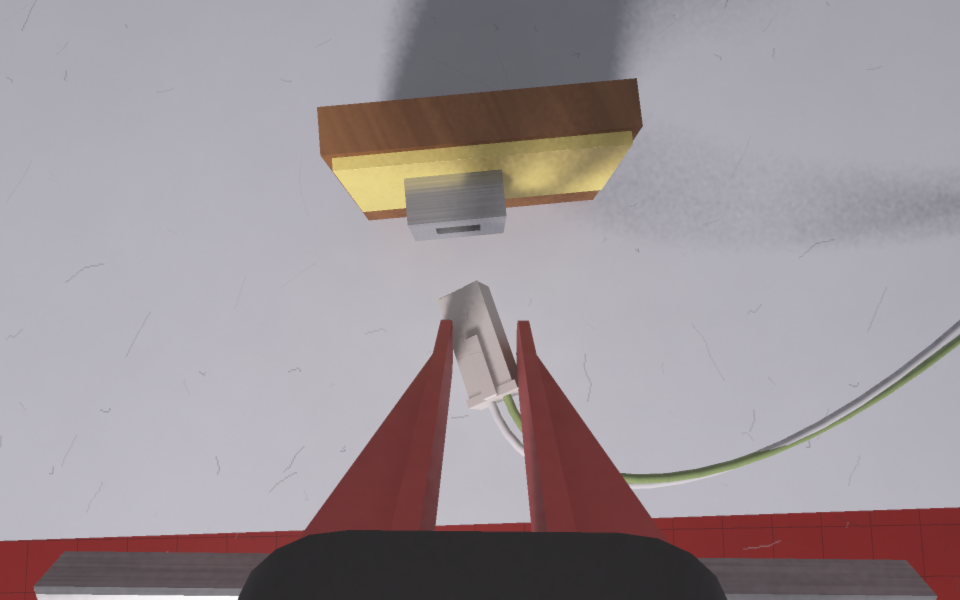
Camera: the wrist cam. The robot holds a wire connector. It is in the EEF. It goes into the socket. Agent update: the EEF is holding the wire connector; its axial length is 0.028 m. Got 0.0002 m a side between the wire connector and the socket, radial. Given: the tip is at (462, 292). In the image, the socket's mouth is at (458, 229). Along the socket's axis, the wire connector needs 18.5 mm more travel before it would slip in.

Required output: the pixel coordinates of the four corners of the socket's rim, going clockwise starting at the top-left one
(435, 228), (480, 224), (480, 230), (437, 234)
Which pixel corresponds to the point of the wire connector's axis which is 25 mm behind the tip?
(494, 387)
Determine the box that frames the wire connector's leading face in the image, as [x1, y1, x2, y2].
[437, 279, 488, 304]
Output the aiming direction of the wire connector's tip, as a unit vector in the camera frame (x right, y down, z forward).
[-0.31, -0.89, 0.34]
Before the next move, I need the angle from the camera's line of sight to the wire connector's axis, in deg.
69 degrees
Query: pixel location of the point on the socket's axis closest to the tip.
(464, 297)
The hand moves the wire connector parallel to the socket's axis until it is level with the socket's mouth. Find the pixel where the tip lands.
(456, 219)
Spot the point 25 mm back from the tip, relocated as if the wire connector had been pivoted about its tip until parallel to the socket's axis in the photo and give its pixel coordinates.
(472, 394)
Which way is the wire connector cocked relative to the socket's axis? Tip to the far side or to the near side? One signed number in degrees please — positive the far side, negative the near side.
15
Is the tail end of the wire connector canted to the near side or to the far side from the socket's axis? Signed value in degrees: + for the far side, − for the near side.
-15
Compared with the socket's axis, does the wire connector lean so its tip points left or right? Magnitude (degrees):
Left, 12 degrees
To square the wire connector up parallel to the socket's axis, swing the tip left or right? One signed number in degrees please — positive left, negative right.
-12
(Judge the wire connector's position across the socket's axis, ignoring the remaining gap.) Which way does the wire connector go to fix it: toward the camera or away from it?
Away from the camera, 11.8 mm.
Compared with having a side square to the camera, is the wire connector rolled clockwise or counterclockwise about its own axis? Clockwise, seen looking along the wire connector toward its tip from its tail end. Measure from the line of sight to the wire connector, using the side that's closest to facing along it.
Counterclockwise
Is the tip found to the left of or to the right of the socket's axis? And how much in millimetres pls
Left, 0.4 mm
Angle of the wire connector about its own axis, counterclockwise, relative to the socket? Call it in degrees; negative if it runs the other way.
23
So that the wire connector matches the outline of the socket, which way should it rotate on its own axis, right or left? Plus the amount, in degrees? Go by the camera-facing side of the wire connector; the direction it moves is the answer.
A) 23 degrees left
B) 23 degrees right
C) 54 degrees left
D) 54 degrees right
B
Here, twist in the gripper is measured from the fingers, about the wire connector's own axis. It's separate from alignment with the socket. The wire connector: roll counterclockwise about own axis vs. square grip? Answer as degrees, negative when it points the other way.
26
